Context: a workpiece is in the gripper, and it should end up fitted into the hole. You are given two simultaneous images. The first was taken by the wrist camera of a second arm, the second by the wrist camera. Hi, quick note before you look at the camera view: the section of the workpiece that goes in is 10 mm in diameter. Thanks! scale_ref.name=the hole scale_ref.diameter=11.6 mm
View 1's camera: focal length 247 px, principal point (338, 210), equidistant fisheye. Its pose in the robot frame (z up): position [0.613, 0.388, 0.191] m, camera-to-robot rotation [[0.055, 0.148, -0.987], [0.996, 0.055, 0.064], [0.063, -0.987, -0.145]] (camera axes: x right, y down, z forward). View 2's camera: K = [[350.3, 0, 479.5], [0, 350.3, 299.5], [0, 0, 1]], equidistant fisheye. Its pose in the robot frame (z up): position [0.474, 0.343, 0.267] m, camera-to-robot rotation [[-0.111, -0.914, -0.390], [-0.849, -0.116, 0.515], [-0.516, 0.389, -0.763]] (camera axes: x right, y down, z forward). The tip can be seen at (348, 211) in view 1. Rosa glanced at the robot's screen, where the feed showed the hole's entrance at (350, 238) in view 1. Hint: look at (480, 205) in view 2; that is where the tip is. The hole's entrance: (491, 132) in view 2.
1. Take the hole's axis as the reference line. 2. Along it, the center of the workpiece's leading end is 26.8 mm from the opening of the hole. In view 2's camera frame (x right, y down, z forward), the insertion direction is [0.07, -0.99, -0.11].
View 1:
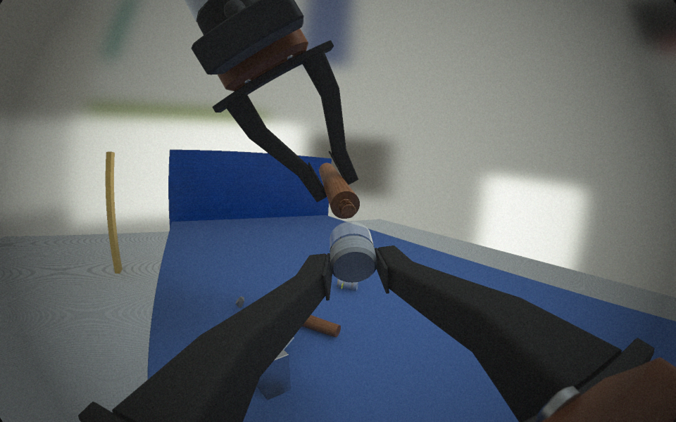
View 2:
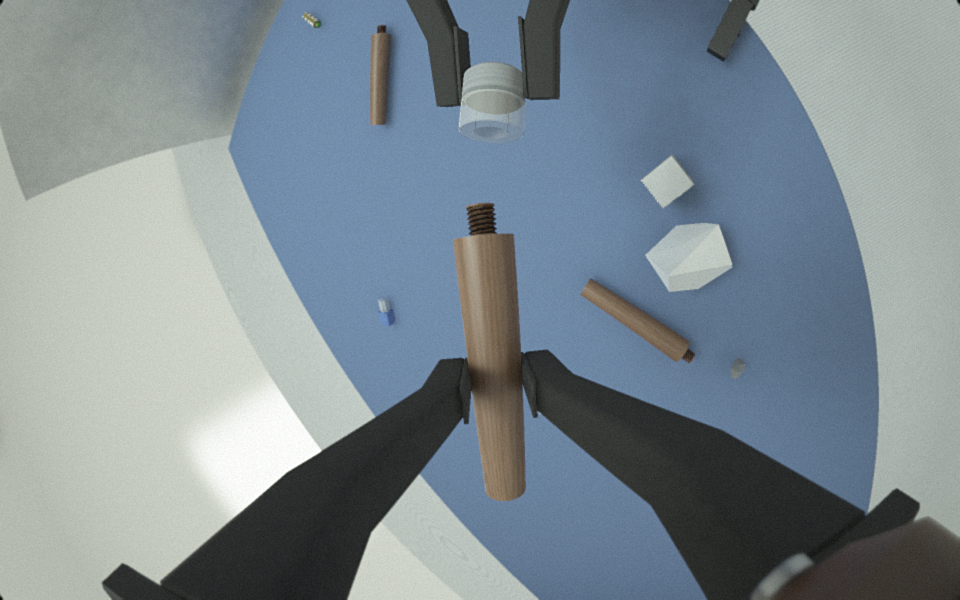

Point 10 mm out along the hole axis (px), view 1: (349, 229)
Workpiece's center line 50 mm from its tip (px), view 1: (335, 187)
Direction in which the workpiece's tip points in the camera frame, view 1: [0.17, 0.40, -0.90]
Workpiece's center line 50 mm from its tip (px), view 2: (494, 352)
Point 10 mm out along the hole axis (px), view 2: (489, 159)
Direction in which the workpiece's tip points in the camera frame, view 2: [-0.09, -0.99, -0.11]
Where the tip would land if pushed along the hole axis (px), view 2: (485, 130)
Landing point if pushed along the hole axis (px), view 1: (352, 235)
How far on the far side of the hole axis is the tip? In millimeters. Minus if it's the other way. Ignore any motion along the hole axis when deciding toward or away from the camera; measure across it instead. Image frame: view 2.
-1.8
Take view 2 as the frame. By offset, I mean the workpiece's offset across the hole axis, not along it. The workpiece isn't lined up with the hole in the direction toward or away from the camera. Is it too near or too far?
Too near
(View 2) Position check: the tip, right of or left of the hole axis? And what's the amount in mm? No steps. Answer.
Left, 1.9 mm
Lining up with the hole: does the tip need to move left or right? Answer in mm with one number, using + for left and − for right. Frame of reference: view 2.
-1.9
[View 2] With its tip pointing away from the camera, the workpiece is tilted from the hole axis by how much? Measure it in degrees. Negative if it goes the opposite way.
0
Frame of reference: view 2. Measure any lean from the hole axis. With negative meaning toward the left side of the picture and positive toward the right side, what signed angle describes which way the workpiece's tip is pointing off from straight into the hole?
-10°
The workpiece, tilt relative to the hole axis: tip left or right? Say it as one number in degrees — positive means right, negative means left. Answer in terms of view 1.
9
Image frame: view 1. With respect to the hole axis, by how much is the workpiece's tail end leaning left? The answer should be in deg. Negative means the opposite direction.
9
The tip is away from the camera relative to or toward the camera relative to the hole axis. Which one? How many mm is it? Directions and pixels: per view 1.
Toward, 2.3 mm
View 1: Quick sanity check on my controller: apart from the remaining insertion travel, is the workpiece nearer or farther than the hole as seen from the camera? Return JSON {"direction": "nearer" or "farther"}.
{"direction": "nearer"}
